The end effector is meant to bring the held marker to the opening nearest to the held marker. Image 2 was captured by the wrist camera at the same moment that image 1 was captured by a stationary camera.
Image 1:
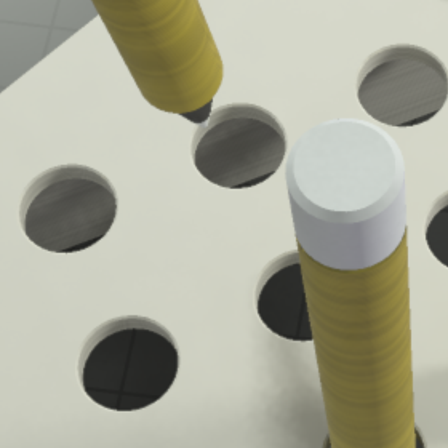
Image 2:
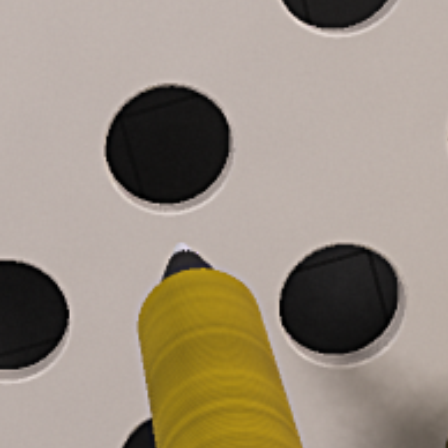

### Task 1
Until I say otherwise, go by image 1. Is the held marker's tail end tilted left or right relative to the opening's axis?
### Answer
left

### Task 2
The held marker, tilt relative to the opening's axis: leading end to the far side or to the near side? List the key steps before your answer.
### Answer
Leading end at (203, 124)
30 mm back along its center line: (169, 50)
If it were straight, that would be at (179, 26)
The difference has a component of 20.3 px to the near side
At about 5.63 px/mm, that's 20.3 / 5.63 = 3.6 mm
Its tail end leans asin(3.6 / 30) = 7° that way, so its leading end points to the far side
Answer: far side

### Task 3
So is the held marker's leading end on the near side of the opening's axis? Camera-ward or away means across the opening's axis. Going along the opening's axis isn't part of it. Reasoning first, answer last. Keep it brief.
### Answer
Image 1: leading end at (203, 124), opening at (238, 145)
Image 2: leading end at (180, 247), opening at (169, 150)
Let g be the gap along the axis, d the offset away from image 1's camera, and s the offset to the right in image 1
s ≈ -4.9 mm
In image 1 it looks 4.7 mm out along the axis: 0.49 g + 0.87 d + 0.01 s = 4.7
In image 2 it looks 11.5 mm out along the axis: 0.22 g - 0.93 d - 0.29 s = 11.5
Solving: g = 20.4 mm, d = -6.0 mm
Answer: yes
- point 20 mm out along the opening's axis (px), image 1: (225, 88)
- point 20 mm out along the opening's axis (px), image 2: (182, 184)
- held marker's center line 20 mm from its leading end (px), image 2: (197, 318)
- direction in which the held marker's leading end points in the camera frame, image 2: [0.00, -0.40, 0.92]
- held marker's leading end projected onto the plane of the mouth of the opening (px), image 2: (168, 207)
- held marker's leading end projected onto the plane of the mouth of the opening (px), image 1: (217, 180)

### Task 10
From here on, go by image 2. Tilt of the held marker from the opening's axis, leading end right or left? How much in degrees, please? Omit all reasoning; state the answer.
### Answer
1° left
